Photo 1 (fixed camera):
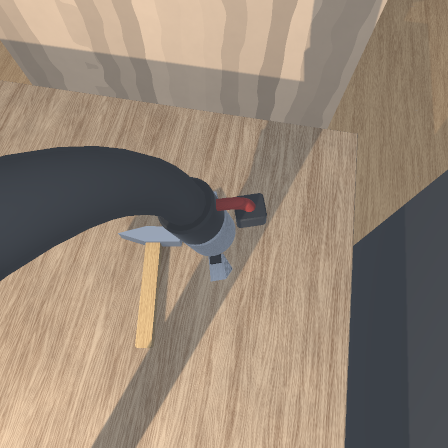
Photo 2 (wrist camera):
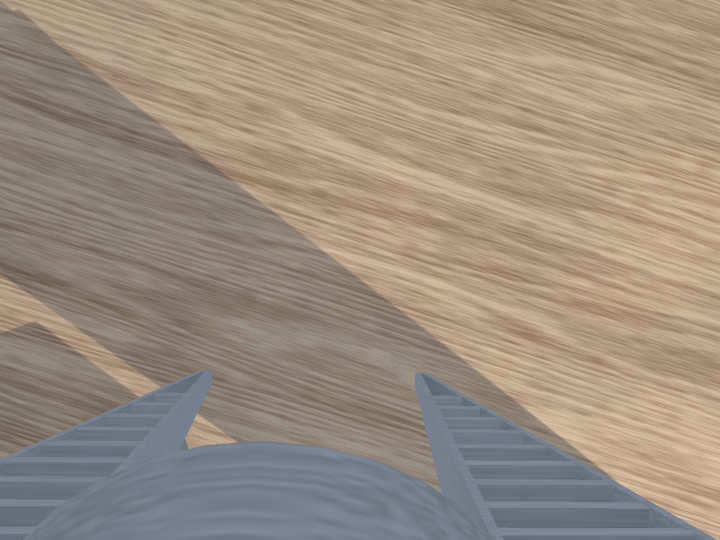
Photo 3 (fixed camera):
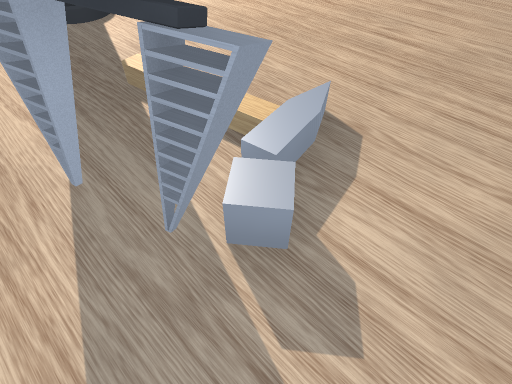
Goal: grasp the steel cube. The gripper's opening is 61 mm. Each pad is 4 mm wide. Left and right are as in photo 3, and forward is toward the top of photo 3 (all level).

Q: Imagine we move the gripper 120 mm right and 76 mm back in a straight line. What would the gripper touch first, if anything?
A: Nothing
